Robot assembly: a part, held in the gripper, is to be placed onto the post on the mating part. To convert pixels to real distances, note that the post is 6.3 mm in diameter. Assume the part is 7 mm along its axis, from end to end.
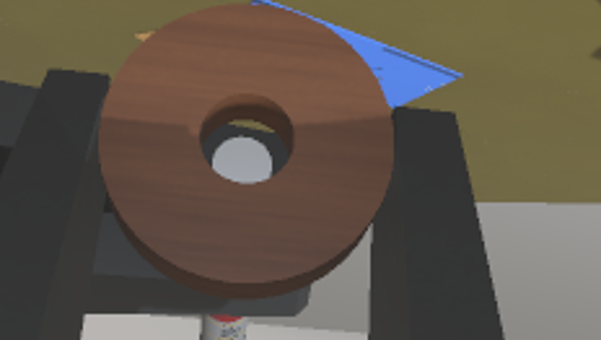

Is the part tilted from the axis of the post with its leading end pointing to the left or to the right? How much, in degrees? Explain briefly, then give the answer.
Leading end at (244, 162)
10 mm back along its center line: (248, 127)
If it were straight, that would be at (248, 127)
The difference has a component of 0.0 px to the right
At about 10.74 px/mm, that's 0.0 / 10.74 = 0.0 mm
Its rear end leans asin(0.0 / 10) = 0° that way
So: 0°
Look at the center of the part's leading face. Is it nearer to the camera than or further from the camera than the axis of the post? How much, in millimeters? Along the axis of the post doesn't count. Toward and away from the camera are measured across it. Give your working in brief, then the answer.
Leading end at (244, 162), post at (242, 165)
Gap along the axis ≈ 4.3 mm
Pushed straight on, it lands at (242, 175)
Its miss has a component of 10.4 px nearer to the camera
Scale that way ≈ 9.12 px/mm
Offset = 10.4 / 9.12 = 1.1 mm
So: Nearer, 1.1 mm
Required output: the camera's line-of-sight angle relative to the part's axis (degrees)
19°
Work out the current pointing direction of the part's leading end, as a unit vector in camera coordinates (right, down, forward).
[-0.09, 0.30, 0.95]
